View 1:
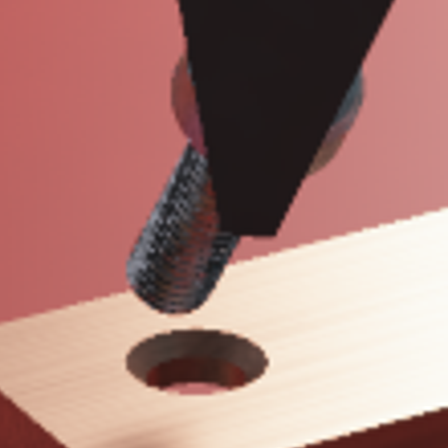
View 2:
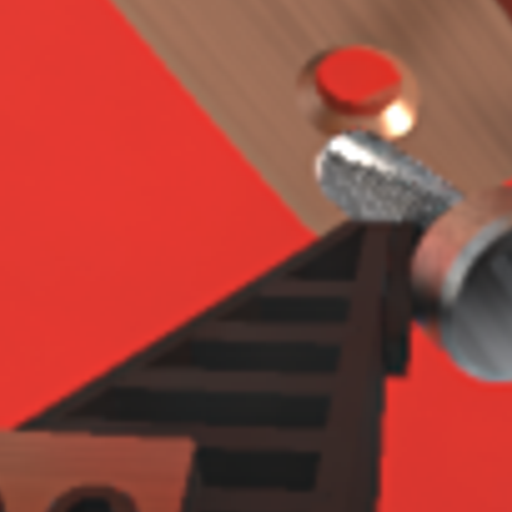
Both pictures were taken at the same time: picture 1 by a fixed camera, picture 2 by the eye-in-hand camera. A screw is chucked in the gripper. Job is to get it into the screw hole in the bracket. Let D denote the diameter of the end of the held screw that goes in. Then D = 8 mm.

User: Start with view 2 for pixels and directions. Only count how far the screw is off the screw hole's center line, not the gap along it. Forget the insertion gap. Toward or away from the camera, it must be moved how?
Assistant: Toward the camera

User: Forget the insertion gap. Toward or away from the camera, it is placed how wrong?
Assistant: Too far away from the camera

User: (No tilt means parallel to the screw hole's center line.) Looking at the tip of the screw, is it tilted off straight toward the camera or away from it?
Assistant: Away

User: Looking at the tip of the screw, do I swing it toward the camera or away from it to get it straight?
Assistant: Toward

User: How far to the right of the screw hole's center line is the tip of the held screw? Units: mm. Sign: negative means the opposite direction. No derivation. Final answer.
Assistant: 0.5

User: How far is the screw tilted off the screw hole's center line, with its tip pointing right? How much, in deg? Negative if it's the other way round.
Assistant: -26

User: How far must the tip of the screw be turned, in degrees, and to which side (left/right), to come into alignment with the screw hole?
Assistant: 26 degrees, right
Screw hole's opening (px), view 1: (196, 361)
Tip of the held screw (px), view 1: (168, 278)
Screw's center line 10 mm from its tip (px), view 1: (200, 218)
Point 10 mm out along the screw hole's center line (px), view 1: (197, 258)
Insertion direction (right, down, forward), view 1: [-0.03, 0.91, 0.42]
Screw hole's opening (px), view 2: (356, 95)
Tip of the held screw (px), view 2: (352, 165)
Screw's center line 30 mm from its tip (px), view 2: (505, 282)
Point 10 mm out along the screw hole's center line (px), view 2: (348, 158)
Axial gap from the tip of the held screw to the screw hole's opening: 8.1 mm
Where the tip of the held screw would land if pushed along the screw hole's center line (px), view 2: (358, 114)
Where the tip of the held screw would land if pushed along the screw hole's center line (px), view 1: (168, 361)

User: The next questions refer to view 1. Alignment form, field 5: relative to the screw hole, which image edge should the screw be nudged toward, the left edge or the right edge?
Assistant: Right edge
